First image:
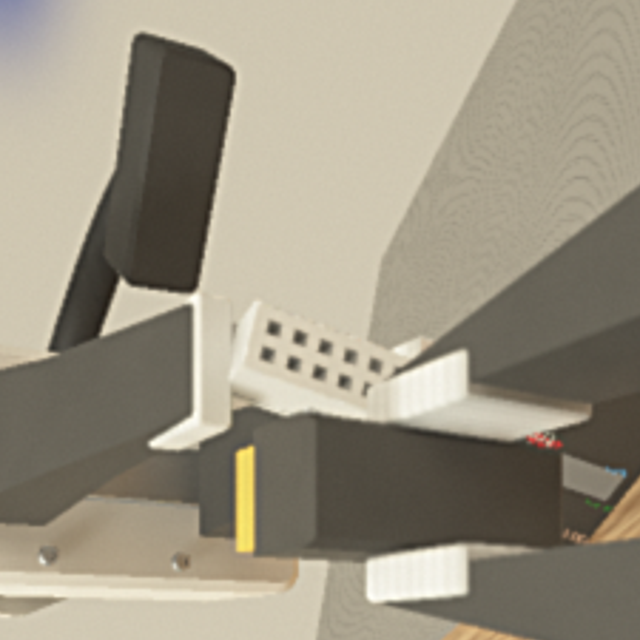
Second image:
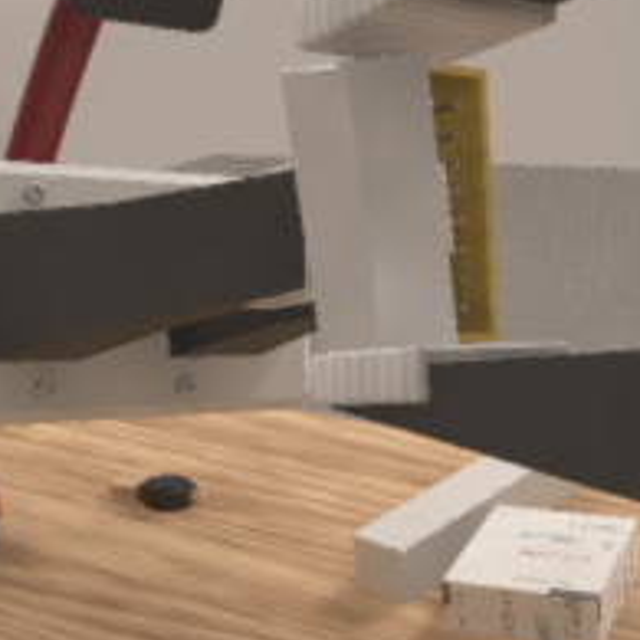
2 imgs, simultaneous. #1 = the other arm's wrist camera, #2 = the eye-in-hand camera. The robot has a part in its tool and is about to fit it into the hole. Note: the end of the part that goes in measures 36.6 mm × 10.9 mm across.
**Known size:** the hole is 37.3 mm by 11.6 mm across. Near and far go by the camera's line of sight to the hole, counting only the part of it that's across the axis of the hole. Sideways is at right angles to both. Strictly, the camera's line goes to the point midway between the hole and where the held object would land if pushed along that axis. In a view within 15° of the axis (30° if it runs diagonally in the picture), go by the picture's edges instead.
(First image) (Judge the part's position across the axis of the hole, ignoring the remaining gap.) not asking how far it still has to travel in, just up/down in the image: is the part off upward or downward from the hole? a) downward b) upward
b

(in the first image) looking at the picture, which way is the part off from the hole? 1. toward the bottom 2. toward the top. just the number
2

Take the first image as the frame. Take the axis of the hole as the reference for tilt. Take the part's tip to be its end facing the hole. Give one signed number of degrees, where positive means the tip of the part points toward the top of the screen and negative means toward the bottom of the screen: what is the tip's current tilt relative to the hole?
4.4

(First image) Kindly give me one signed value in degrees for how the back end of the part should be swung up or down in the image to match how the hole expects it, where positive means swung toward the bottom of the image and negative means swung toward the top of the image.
-4.4°

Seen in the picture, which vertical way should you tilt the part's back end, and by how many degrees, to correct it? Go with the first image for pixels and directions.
Up, 4.4°

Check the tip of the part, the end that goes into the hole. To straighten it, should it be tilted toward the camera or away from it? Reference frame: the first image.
Away from it

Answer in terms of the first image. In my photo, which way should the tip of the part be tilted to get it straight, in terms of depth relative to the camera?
Away from the camera

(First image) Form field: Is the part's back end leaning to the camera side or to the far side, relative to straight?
The back end leans 10.6° to the far side.

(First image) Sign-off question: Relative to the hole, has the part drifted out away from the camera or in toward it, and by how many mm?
Out away from the camera, 10.6 mm
